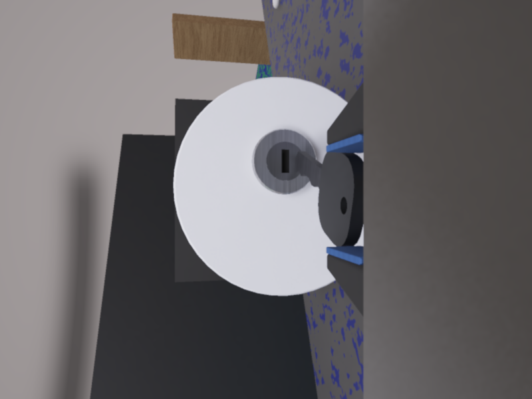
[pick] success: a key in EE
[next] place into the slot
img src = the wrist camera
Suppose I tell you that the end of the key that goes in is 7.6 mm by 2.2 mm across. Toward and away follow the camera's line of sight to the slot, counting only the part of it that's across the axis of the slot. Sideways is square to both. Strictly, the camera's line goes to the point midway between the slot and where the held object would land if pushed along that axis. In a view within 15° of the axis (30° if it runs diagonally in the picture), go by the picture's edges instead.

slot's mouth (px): (285, 161)
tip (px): (298, 160)
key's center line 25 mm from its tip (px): (320, 179)
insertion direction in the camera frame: [-0.18, 0.02, 0.98]
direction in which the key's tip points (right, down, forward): [-0.17, -0.32, 0.93]
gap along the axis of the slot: 1.5 mm
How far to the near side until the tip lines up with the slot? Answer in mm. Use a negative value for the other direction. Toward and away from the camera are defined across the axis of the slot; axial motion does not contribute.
3.9
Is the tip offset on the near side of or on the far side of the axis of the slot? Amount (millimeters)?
3.9 mm to the far side
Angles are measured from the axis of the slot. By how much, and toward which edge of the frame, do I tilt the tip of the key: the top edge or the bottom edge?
18° toward the bottom edge
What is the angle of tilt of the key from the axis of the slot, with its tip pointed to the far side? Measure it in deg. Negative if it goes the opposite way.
9
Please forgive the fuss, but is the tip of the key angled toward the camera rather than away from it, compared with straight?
No
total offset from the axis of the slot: 4.2 mm
